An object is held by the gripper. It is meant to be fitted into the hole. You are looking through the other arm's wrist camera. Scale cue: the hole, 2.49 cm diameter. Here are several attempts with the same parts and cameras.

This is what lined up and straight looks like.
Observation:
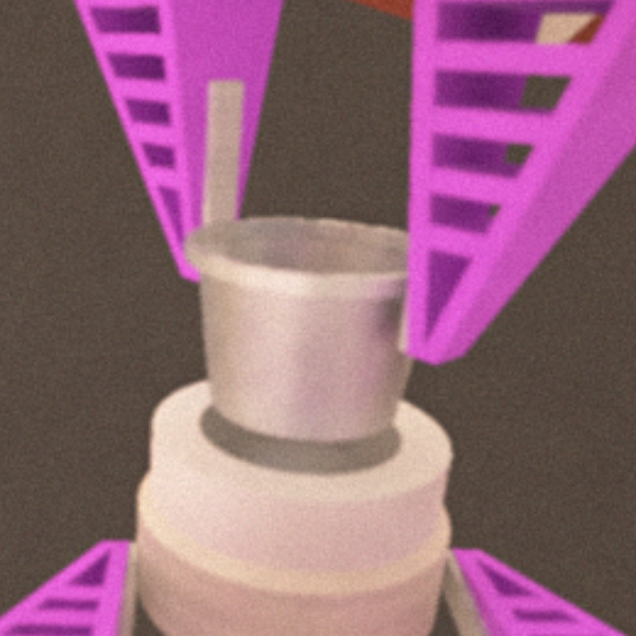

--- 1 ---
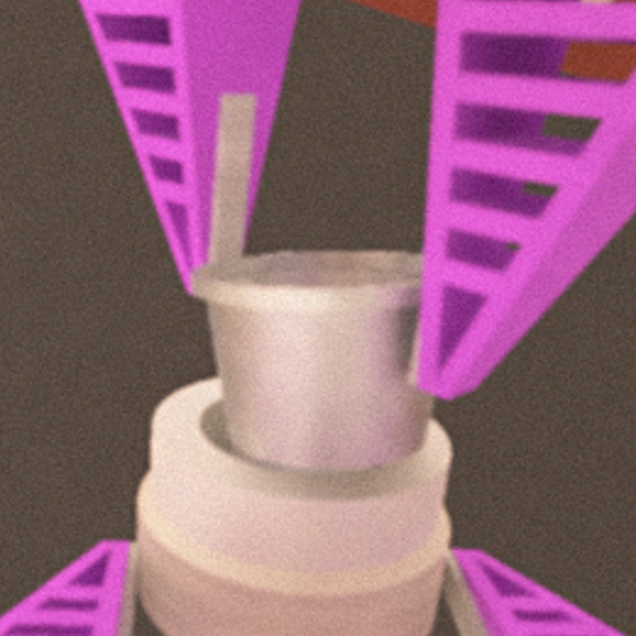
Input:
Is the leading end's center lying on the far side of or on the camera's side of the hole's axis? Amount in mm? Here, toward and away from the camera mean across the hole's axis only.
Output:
5 mm to the camera's side

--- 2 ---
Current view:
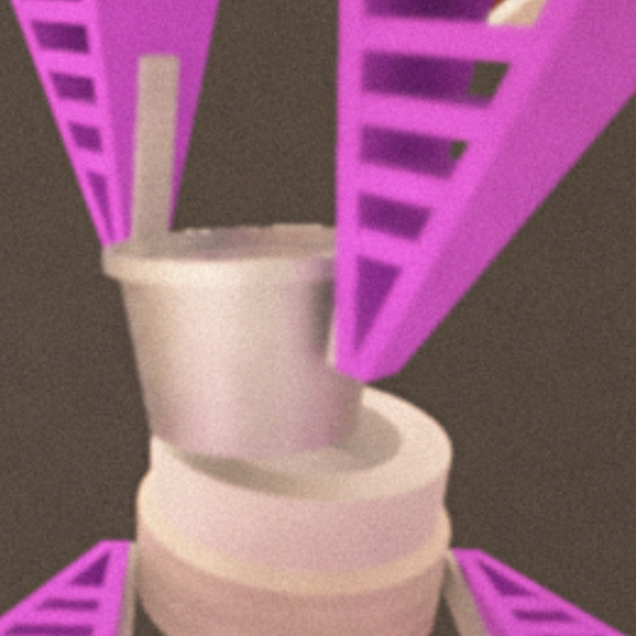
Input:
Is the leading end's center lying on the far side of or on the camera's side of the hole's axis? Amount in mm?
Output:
11 mm to the camera's side

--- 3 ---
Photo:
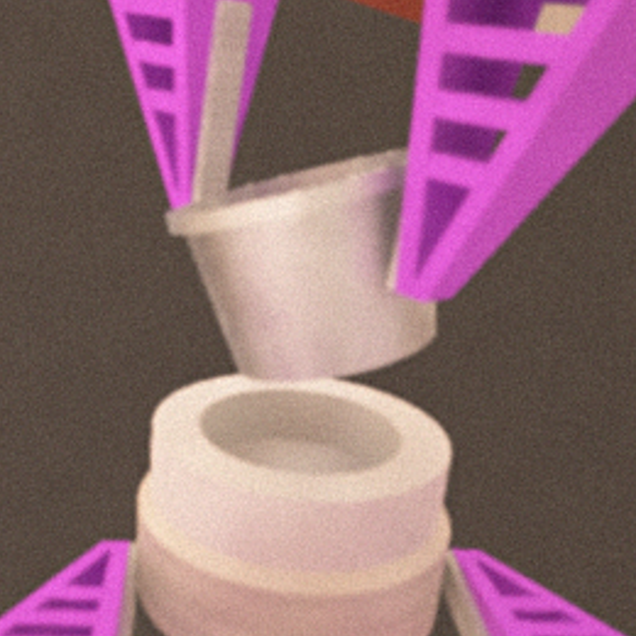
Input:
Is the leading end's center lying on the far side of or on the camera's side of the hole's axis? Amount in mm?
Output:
3 mm to the camera's side

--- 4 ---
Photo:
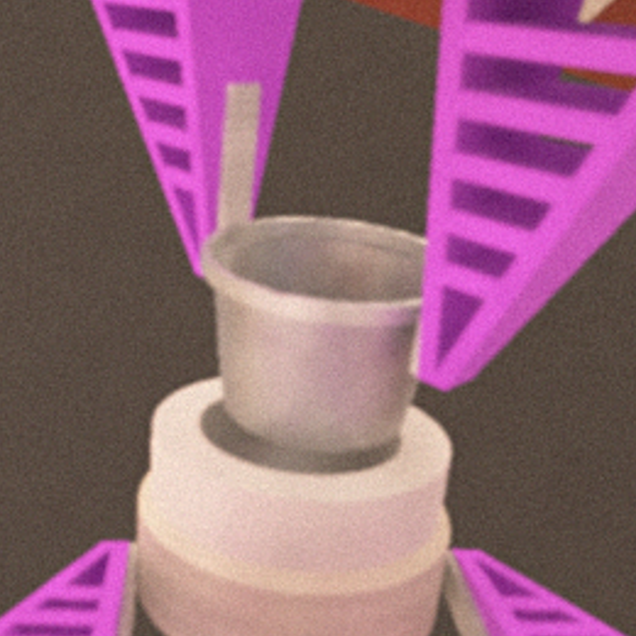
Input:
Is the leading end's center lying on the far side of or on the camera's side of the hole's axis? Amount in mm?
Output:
3 mm to the far side

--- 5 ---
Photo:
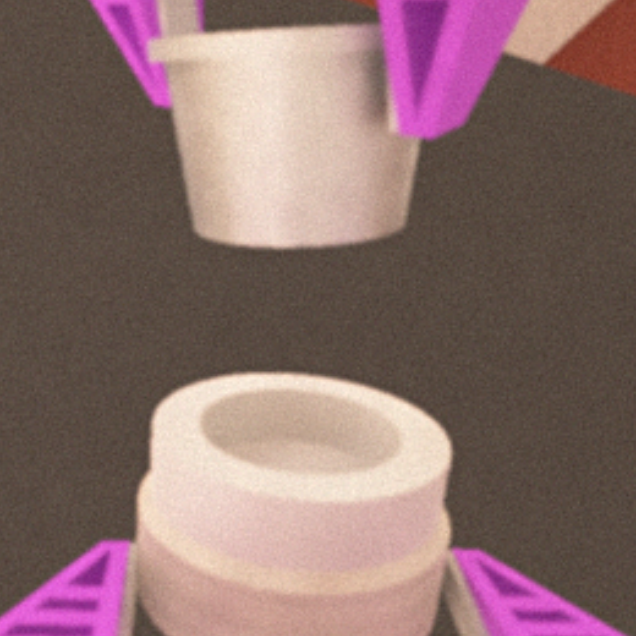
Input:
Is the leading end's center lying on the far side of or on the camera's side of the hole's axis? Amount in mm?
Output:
3 mm to the camera's side

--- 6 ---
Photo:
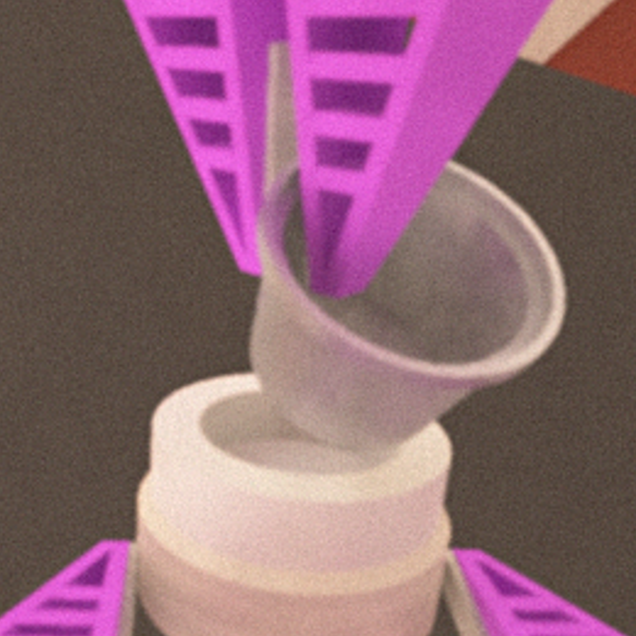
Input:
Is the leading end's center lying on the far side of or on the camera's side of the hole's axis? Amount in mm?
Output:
4 mm to the camera's side
